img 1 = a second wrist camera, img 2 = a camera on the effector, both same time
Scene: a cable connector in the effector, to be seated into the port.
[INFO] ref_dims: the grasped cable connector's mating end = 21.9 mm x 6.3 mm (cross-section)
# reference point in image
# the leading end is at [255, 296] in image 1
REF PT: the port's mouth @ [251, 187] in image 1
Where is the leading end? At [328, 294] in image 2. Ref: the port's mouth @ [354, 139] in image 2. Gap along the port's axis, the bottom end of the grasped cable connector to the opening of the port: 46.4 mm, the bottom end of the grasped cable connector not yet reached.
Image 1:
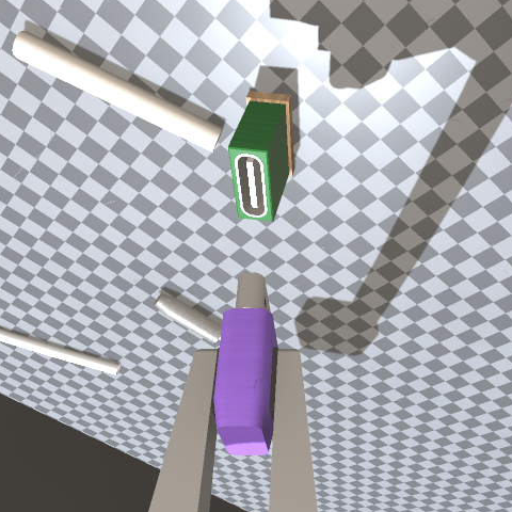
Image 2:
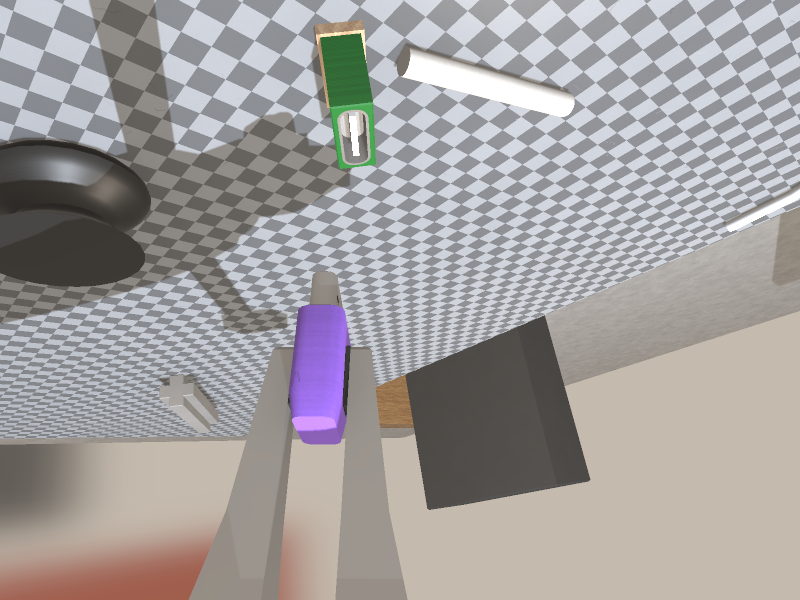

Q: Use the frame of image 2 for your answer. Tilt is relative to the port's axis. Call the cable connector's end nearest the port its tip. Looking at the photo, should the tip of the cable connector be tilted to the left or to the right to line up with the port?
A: To the left.
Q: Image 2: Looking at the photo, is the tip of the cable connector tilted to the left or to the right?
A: To the right.
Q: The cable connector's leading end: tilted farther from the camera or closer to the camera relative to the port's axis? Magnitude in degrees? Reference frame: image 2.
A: 9° farther
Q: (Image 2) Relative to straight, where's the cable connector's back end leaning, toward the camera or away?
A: It's leaning toward the camera.
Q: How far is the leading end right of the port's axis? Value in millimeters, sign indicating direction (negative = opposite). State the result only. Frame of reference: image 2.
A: -12.9
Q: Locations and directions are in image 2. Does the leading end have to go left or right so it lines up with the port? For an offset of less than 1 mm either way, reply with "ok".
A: right
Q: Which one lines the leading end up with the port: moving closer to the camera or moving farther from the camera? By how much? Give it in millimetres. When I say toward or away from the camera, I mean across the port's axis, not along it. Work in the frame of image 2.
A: 3.7 mm closer
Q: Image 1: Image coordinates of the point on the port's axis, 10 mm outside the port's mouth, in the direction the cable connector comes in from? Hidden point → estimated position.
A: [243, 208]
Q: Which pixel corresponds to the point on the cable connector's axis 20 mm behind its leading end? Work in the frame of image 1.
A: [249, 369]
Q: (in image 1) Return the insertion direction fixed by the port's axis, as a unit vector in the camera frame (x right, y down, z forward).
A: [0.16, -0.75, 0.65]
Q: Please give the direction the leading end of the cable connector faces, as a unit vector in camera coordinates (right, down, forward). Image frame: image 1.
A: [0.00, -0.85, 0.53]
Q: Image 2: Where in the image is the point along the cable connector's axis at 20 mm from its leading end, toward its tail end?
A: [323, 363]
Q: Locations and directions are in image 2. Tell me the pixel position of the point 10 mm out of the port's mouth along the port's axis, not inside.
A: [359, 167]
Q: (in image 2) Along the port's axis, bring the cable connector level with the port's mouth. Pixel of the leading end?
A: [312, 152]
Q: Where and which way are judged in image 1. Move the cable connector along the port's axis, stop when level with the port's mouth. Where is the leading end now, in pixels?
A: [292, 182]
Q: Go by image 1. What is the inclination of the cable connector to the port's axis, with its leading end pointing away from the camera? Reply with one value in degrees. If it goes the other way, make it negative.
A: -6
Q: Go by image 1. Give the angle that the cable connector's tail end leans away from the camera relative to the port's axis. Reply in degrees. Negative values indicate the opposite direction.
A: +6
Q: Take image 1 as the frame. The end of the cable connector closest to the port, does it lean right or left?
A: It leans left.
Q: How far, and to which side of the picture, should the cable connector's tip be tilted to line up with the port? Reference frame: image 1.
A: 11° to the right
